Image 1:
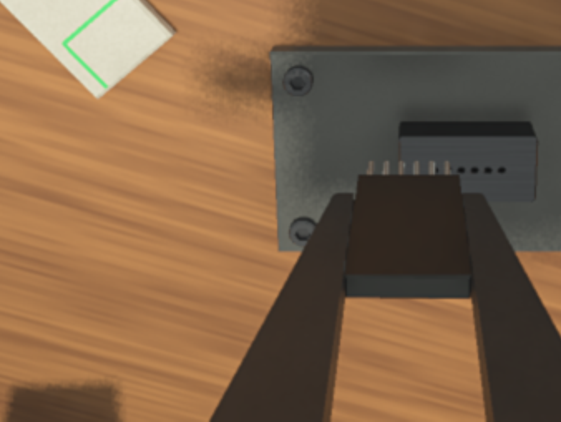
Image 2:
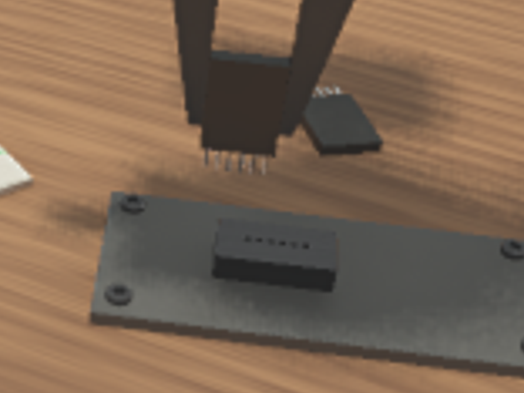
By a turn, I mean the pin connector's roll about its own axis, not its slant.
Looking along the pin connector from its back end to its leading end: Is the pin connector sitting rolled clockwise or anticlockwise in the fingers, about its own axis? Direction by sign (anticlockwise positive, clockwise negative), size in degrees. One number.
0
